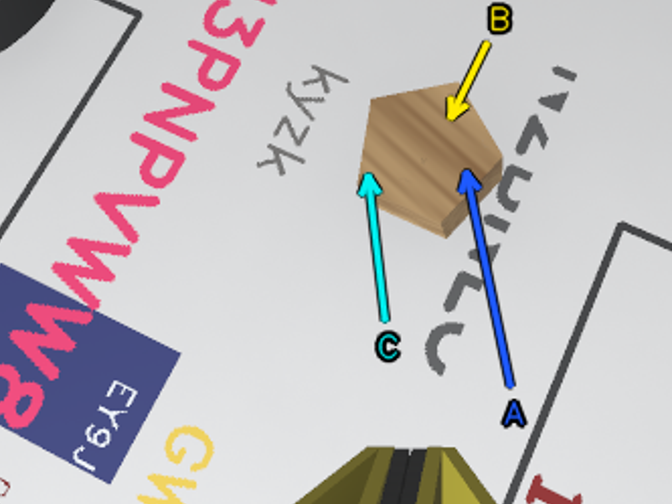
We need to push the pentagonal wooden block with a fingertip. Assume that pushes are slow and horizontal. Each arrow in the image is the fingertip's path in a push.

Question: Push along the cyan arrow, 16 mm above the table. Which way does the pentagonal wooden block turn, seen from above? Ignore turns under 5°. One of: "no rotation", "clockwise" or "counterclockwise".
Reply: clockwise
